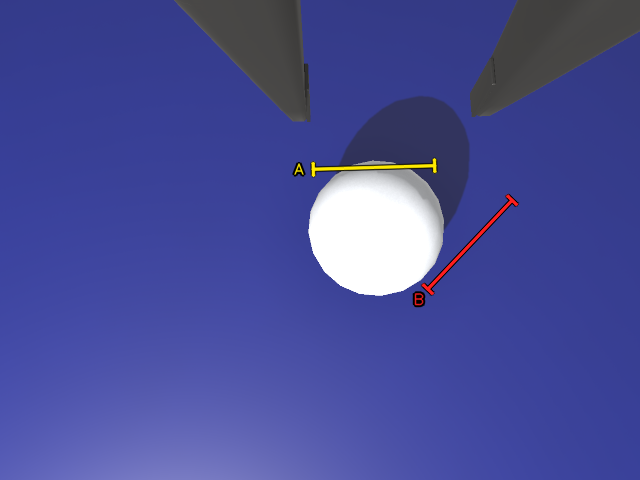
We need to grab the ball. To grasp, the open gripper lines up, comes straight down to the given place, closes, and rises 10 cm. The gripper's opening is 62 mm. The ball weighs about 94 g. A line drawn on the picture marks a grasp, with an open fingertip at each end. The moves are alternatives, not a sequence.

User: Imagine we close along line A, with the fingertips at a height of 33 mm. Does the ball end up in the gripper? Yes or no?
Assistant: No

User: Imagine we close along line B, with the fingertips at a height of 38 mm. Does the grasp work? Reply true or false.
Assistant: false
